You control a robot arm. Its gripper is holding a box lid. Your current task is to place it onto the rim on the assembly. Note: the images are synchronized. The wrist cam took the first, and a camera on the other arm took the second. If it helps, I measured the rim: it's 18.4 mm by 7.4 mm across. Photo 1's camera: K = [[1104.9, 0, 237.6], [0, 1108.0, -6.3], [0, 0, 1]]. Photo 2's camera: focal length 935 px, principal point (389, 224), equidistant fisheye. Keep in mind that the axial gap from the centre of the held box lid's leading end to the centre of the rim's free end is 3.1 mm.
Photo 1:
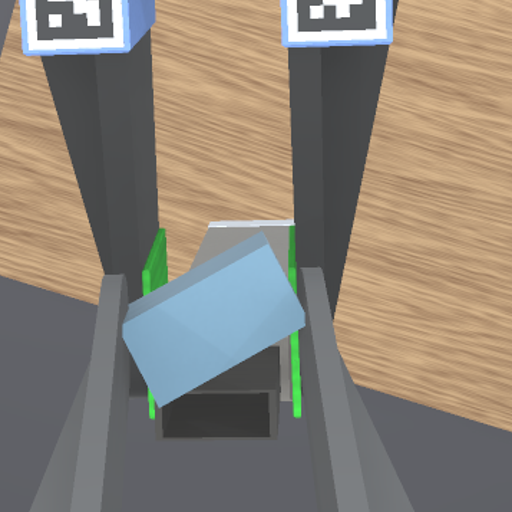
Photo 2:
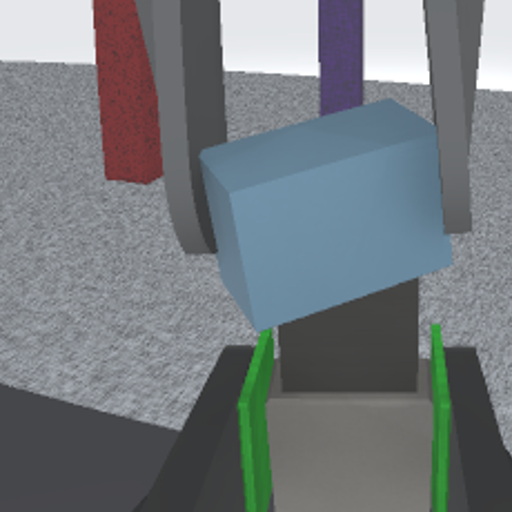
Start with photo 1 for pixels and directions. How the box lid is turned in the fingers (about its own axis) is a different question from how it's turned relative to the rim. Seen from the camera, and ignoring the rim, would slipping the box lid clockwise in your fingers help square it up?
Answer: Yes
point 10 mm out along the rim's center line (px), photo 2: (345, 161)
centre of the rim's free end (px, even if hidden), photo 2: (347, 234)
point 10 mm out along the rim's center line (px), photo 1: (209, 441)
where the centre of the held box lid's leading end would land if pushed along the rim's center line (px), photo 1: (215, 298)
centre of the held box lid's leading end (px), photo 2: (335, 275)
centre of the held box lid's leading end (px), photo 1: (213, 303)
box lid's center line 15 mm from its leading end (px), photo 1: (214, 323)
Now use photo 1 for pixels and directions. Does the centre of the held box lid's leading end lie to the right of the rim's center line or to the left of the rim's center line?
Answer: left
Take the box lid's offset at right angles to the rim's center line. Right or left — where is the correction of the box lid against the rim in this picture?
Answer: Right
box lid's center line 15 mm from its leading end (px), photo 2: (318, 150)
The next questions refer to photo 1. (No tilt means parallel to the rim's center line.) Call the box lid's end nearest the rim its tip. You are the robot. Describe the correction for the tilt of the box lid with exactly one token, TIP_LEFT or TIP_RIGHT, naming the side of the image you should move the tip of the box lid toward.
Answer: TIP_RIGHT
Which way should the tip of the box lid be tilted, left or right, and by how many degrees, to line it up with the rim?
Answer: Right, 4 degrees
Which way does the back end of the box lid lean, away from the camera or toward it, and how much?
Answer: Toward the camera, 6 degrees.
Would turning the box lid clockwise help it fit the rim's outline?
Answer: Yes.
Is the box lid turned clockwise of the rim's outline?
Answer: No.
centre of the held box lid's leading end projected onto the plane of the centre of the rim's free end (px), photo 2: (336, 300)
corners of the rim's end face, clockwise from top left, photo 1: (153, 391), (275, 389), (277, 439), (155, 441)
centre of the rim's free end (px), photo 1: (215, 415)
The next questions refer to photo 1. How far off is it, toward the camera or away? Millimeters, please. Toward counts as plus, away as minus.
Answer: +17 mm
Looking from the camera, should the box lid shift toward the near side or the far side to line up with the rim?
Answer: Far side
